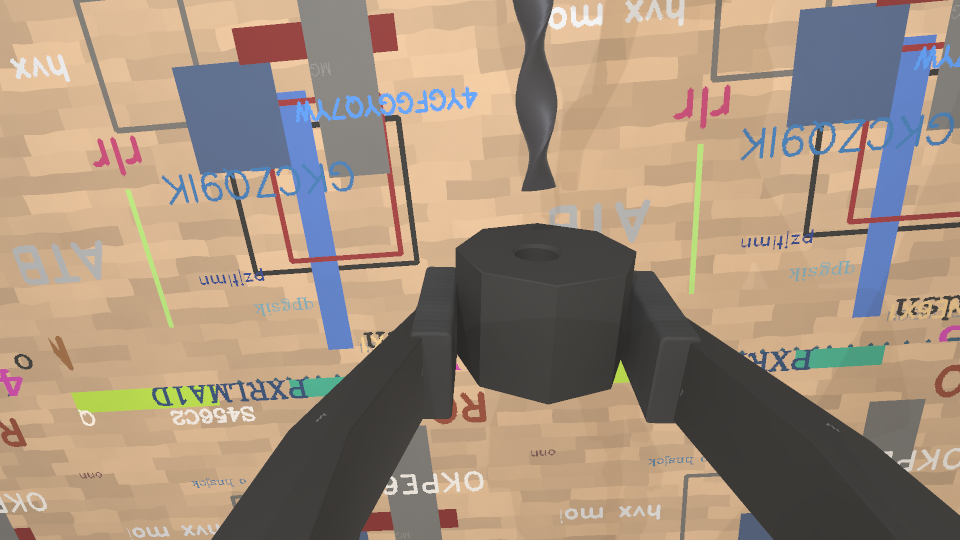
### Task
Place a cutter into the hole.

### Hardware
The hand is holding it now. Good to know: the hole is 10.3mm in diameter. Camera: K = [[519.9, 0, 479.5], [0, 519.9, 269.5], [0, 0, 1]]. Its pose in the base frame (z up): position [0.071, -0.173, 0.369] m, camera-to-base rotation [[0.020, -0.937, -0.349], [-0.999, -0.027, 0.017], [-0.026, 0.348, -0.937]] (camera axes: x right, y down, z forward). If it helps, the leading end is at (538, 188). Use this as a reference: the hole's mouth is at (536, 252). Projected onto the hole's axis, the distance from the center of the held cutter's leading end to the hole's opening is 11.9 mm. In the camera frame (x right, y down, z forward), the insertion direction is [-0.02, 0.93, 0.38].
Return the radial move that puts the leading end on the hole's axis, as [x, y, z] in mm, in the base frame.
[-0.4, 0.8, 13.5]
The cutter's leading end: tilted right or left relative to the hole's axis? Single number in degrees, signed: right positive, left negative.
5
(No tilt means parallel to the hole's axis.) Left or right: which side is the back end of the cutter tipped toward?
Left
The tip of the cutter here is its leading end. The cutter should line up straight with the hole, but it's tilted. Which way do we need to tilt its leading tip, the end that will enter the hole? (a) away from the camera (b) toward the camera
a
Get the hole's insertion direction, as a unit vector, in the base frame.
[-1.00, 0.00, -0.03]
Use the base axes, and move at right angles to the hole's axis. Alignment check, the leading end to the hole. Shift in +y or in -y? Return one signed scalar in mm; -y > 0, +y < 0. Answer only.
-0.8
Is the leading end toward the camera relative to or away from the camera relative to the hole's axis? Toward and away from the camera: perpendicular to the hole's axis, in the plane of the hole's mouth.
Away
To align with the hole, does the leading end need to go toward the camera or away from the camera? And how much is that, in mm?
Toward, 13.5 mm
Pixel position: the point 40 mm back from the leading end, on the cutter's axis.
(533, 10)
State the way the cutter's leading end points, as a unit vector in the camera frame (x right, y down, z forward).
[0.07, 0.95, 0.32]
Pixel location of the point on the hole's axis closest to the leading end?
(540, 202)
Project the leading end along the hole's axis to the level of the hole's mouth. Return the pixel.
(536, 234)
